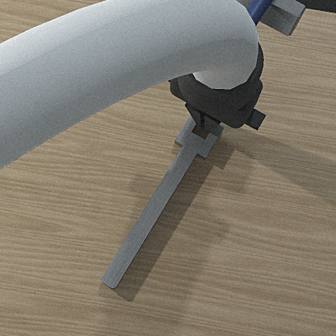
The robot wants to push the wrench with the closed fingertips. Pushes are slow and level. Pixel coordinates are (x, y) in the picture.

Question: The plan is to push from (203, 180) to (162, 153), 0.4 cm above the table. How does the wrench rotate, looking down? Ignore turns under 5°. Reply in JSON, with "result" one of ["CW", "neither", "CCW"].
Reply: {"result": "CCW"}

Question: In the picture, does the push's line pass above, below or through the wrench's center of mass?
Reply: Above it

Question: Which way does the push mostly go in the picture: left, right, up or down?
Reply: left
